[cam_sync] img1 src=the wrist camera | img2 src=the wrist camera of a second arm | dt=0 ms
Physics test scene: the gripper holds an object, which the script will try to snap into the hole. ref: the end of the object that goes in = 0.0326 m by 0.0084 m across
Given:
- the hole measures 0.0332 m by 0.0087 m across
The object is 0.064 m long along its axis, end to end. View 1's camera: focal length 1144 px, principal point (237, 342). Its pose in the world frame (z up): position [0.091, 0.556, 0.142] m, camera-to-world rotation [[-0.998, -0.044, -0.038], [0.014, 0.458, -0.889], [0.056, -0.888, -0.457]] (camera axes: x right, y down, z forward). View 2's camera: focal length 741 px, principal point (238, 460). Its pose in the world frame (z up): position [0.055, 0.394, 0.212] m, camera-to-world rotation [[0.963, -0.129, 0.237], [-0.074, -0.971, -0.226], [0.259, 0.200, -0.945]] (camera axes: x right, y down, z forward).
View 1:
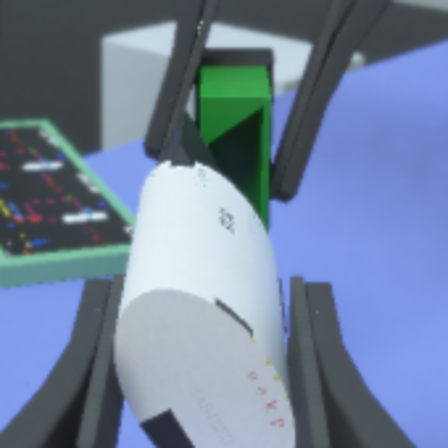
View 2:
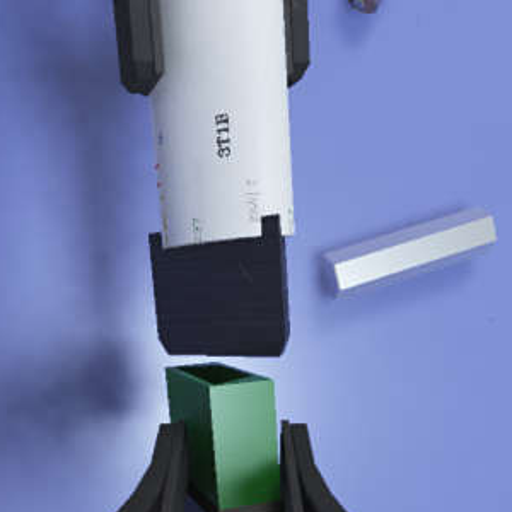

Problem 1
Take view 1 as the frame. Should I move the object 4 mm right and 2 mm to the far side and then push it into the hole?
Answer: Not yet. Roll the object 28.7 deg clockwise, as seen from its rear end. Then make that move, and push it straight in.
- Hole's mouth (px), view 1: (233, 205)
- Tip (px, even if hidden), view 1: (211, 201)
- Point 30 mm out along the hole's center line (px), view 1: (236, 277)
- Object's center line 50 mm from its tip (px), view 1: (207, 341)
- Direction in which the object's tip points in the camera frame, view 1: [-0.01, -0.45, 0.89]
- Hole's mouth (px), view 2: (213, 372)
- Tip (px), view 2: (233, 354)
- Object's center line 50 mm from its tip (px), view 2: (212, 56)
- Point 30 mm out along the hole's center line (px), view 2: (200, 203)
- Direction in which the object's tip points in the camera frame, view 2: [0.07, 0.97, 0.23]
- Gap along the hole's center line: 3 mm
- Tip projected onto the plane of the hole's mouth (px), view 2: (235, 371)
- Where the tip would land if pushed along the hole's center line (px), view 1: (211, 194)
